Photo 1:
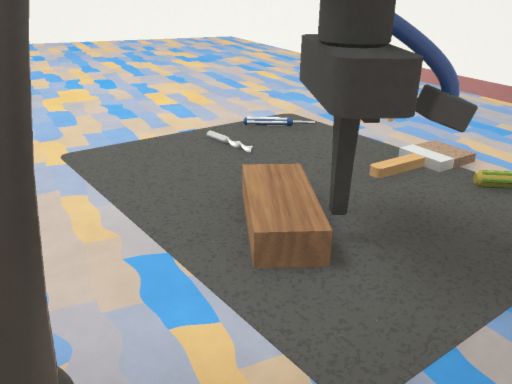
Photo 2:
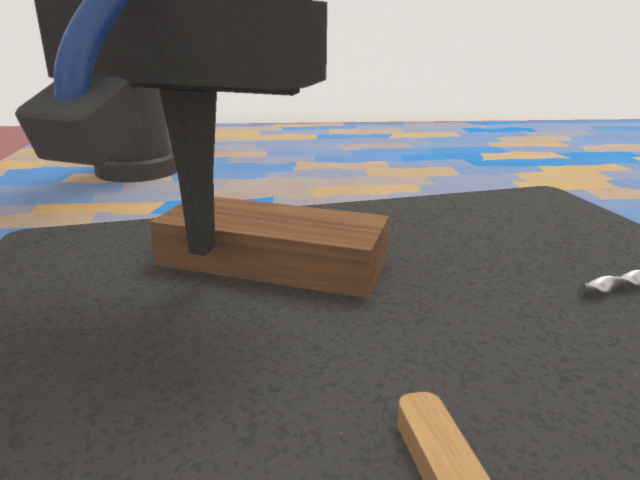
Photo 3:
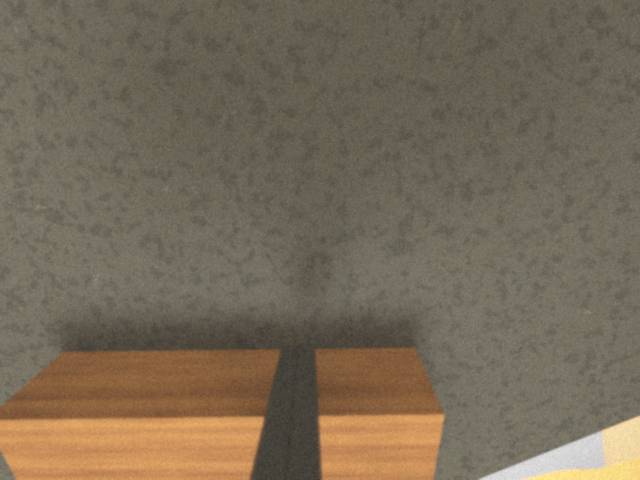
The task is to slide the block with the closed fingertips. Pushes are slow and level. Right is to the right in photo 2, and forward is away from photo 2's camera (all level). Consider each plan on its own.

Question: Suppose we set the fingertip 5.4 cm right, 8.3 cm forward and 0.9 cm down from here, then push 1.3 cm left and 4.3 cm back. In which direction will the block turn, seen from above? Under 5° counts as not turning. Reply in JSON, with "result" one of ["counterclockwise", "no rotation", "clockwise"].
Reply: {"result": "no rotation"}

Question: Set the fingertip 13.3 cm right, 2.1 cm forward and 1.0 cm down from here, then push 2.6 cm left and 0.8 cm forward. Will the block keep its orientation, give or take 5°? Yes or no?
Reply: Yes

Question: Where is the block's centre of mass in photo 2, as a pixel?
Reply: (272, 240)

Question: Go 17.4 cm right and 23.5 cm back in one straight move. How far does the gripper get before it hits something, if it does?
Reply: All the way

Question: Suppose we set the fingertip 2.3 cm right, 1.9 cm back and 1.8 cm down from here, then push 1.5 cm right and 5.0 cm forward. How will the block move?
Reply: It slides along with almost no turn.

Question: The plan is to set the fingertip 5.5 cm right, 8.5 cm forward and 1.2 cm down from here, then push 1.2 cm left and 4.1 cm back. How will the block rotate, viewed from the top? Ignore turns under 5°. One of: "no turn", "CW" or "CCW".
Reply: no turn

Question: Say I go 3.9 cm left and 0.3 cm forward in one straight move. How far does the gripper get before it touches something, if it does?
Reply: All the way

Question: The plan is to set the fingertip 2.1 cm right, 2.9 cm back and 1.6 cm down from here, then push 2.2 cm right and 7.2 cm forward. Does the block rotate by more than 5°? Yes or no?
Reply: No

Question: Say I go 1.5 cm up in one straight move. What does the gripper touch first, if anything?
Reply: Nothing

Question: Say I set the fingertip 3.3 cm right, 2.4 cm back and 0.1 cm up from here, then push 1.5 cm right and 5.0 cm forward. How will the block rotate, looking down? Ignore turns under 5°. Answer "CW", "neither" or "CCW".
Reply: CCW

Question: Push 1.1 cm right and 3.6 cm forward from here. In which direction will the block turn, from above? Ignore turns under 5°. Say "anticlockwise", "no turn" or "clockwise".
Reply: clockwise

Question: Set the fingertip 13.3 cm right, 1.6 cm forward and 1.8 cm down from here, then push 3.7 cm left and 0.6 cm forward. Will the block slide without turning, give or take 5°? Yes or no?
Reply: Yes
